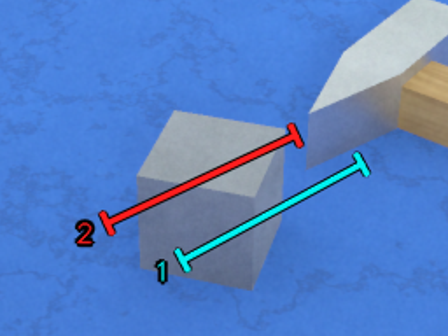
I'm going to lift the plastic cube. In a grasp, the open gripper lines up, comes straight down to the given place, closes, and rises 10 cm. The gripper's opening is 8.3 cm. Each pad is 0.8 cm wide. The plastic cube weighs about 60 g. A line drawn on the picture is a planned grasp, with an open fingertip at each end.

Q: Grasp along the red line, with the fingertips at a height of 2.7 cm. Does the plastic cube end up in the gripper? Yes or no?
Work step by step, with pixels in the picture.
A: Open fingertips: [107, 223] and [295, 135]
Way in: clear.
The fingers overlap it by 1.4 cm from their tips.
Width at the pads: 5.1 cm
Once gripped, the pads press on it about 15° from head-on.
Weight: about 60 g
Center of mass: [212, 199], 0.5 cm horizontally from the middle of where it's gripped
The pads can hold that.
Answer: Yes
